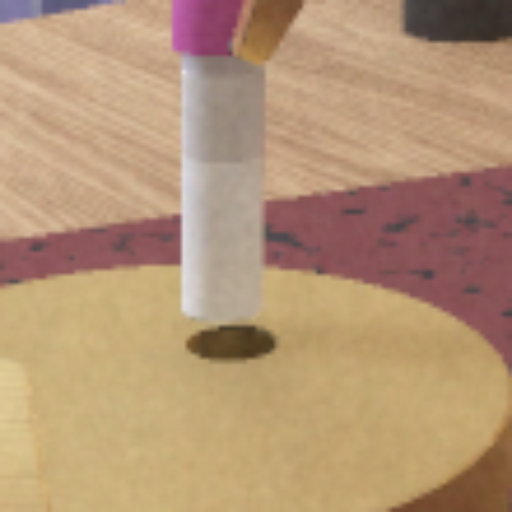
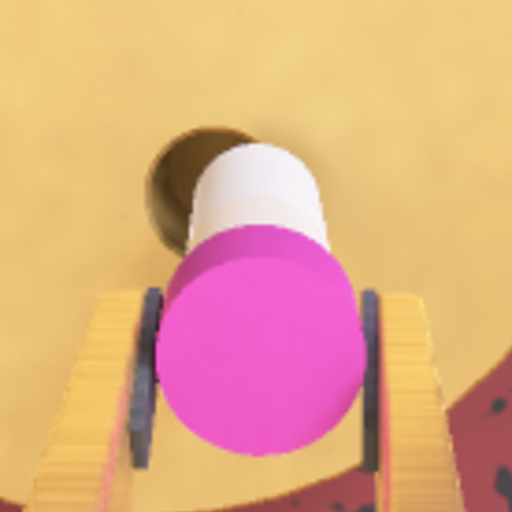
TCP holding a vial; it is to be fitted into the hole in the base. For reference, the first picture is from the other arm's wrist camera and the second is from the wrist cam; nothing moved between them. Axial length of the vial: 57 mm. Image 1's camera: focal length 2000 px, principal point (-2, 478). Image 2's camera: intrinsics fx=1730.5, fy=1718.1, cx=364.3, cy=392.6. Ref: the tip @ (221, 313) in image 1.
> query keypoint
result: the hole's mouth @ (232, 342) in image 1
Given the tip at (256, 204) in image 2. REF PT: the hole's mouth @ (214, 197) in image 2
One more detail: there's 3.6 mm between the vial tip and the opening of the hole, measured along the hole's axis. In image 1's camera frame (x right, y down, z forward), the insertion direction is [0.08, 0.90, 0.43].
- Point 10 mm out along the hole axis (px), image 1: (230, 287)
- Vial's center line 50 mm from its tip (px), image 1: (223, 16)
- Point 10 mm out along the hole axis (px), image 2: (209, 211)
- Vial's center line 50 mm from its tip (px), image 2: (260, 334)
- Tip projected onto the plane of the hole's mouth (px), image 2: (257, 199)
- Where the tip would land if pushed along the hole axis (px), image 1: (222, 333)
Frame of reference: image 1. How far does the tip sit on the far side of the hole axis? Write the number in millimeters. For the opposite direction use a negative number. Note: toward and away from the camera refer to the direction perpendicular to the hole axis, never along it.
4.5
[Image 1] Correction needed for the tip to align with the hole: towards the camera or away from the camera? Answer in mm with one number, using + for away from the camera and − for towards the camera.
-4.5
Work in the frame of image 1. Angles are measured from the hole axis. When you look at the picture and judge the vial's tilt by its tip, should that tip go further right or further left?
The tip should go further right.
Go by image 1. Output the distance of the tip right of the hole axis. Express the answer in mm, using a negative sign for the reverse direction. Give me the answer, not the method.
-1.7
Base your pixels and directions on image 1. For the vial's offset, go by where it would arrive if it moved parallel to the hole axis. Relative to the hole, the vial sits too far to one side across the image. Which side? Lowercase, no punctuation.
left
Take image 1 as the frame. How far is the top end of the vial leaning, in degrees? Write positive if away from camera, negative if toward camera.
+4°
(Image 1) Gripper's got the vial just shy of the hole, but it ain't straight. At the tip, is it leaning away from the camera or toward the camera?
Toward
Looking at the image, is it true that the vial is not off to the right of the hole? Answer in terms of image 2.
No
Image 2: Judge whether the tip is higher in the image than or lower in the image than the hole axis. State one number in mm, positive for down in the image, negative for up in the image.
0.3
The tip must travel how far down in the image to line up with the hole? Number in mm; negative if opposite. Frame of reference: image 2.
-0.3
